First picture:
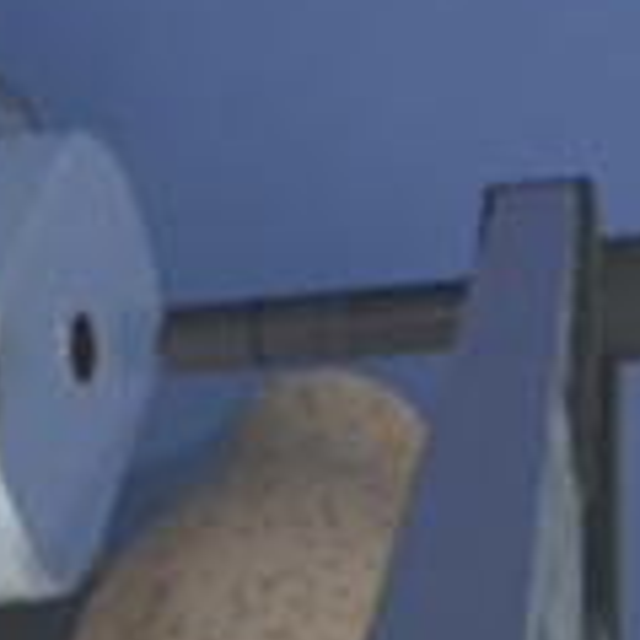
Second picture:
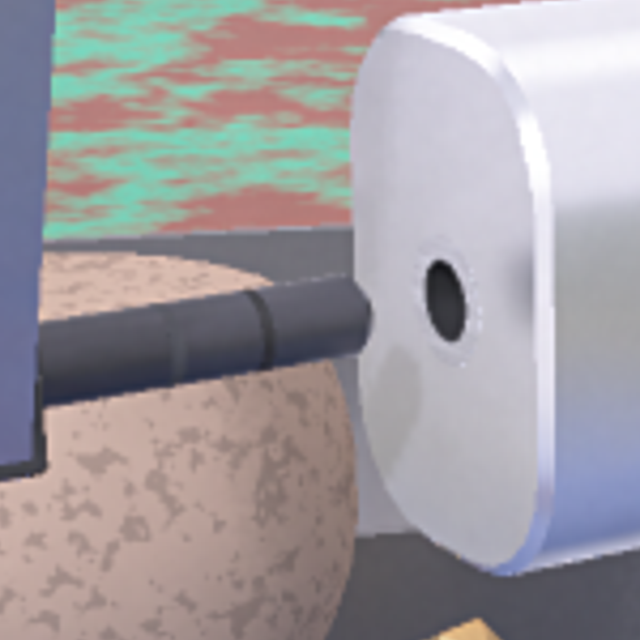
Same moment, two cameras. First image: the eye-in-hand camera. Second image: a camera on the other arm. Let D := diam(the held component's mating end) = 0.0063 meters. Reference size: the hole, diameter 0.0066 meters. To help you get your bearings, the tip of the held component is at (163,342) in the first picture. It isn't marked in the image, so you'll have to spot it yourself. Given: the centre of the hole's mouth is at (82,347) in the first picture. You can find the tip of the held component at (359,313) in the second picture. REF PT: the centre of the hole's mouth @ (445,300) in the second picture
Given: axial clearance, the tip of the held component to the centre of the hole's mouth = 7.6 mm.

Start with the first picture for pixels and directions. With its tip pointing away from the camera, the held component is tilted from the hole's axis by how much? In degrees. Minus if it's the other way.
0
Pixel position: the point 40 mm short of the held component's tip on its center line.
(600,300)
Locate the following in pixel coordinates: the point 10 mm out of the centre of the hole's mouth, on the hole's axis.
(188,338)
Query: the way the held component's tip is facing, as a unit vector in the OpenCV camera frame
[-0.99, 0.11, 0.11]
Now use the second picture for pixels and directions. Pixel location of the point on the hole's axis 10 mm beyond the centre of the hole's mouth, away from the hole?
(333,318)
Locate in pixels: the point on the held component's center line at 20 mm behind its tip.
(123,351)
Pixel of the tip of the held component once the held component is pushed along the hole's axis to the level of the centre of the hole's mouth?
(445,299)
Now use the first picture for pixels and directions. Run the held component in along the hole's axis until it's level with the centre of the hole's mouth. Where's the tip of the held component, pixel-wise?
(82,349)
